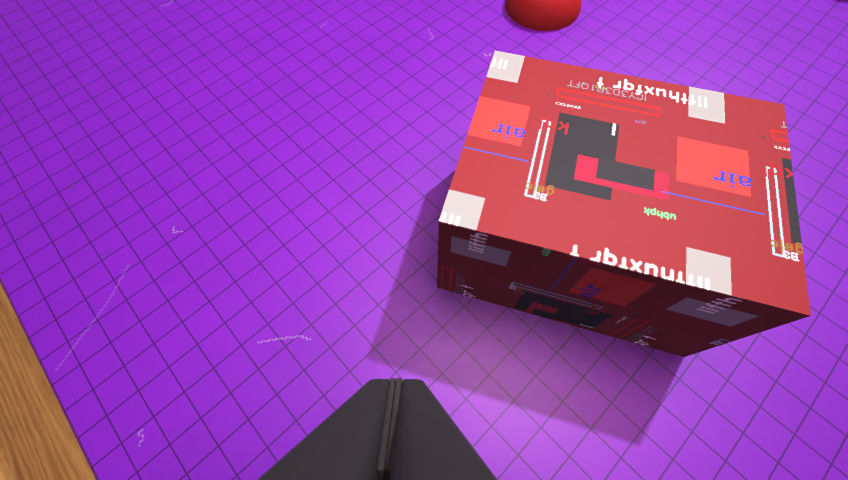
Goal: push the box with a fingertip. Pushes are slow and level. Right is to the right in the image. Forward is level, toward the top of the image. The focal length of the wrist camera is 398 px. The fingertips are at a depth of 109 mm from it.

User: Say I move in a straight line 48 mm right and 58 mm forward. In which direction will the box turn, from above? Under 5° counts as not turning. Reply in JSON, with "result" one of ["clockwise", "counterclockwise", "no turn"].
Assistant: {"result": "clockwise"}

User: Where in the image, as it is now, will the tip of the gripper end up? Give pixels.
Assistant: (543, 204)

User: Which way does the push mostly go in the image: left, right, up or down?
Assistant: up

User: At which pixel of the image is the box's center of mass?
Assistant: (591, 206)

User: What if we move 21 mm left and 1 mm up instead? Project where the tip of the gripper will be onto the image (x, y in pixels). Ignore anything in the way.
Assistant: (318, 384)

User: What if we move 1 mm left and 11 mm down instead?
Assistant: (396, 389)
